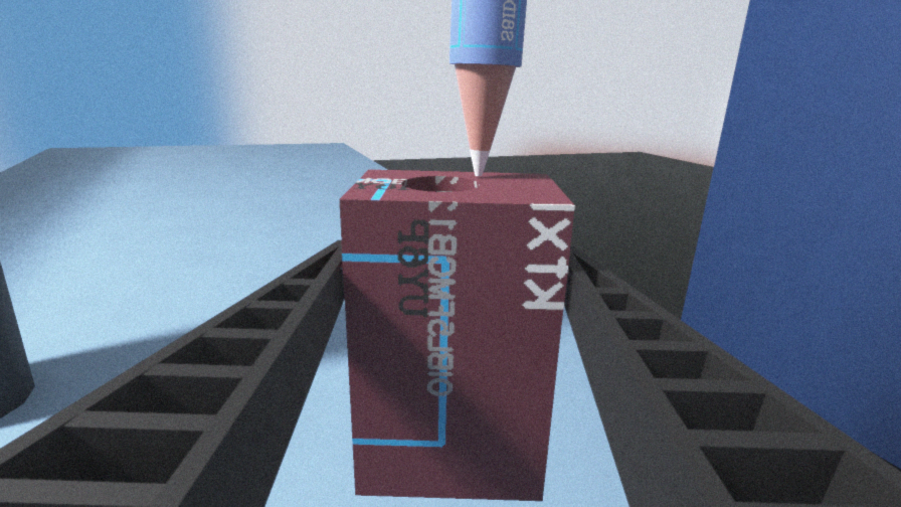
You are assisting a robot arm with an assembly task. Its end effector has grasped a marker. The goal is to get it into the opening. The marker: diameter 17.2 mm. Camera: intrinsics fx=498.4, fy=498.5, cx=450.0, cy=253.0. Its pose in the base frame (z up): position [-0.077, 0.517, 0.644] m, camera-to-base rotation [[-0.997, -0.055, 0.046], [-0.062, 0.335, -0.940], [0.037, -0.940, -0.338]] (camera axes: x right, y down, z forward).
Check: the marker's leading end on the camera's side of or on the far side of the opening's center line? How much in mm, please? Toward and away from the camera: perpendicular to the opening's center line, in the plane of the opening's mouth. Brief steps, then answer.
Leading end at [478, 175], opening at [440, 183]
Gap along the axis ≈ 0.6 mm
Pushed straight in, it lands at [478, 177]
Its miss has a component of 6.6 px away from the camera
Scale that way ≈ 0.8 px/mm
Offset = 6.6 / 0.8 = 8.2 mm
So: 8.2 mm to the far side

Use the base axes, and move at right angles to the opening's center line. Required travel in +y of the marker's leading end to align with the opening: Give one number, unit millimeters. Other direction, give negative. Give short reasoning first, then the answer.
Move right ≈ -9.4 mm, along [-1.00, -0.04, 0.01]
Move away from the camera ≈ -8.3 mm, along [0.04, -1.00, 0.00]
y: -9.4 × -0.04 + -8.3 × -1.0 = 8.7 mm
So: 8.7

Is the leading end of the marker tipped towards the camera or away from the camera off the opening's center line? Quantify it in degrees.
1° towards

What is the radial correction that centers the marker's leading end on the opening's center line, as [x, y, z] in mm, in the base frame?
[9.1, 8.7, -0.1]

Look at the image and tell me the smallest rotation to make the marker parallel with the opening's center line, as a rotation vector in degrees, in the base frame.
[-1, 1, 0]

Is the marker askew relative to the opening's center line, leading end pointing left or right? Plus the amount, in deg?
1° left

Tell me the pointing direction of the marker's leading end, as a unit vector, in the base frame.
[0.01, 0.02, -1.00]
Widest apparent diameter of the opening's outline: 78 px
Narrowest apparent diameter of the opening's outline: 16 px
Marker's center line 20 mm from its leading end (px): [483, 93]
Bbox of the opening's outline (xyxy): [401, 176, 478, 192]
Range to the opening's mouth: 12.1 cm
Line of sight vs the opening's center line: 78°
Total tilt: 2°
